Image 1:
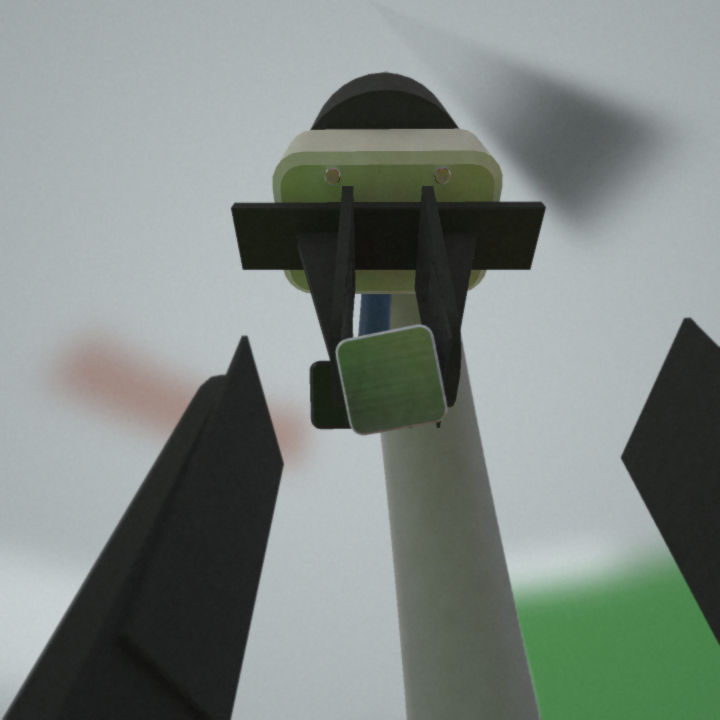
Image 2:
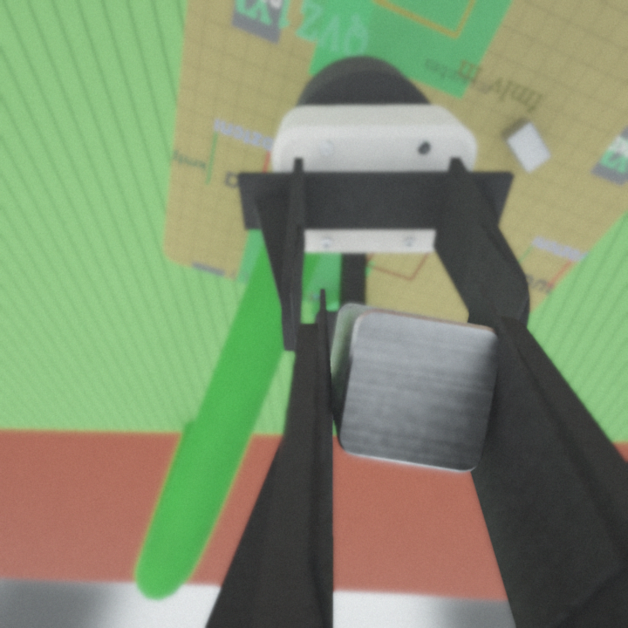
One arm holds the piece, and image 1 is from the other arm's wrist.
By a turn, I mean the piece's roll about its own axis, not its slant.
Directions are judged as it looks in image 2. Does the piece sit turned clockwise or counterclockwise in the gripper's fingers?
Clockwise

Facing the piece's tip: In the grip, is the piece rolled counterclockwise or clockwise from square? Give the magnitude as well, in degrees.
Counterclockwise, 12°

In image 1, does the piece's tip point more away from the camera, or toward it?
Toward

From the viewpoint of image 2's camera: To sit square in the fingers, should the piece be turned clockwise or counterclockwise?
Counterclockwise

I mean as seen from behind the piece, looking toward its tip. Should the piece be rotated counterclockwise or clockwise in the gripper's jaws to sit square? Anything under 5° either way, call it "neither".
Counterclockwise
